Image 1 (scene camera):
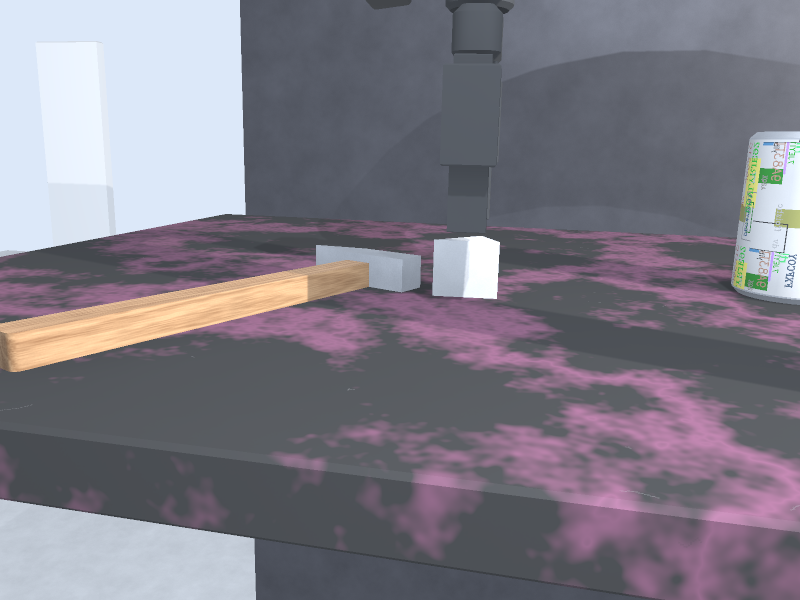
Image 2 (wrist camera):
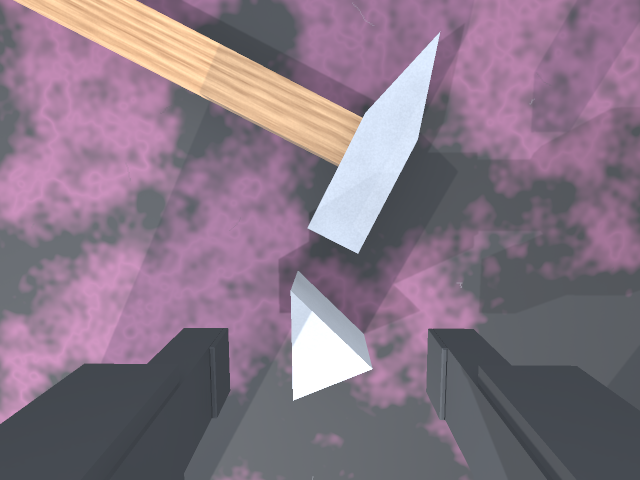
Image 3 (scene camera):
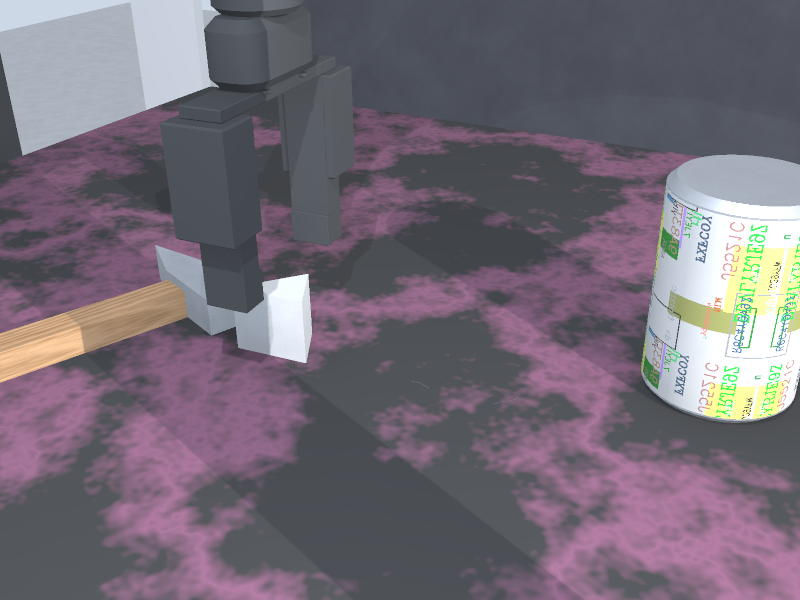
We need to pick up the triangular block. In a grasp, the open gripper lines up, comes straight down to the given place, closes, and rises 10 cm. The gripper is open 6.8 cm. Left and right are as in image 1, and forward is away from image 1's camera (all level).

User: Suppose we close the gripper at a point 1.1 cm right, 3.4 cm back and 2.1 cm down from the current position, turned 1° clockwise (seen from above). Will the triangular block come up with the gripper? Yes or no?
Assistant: No
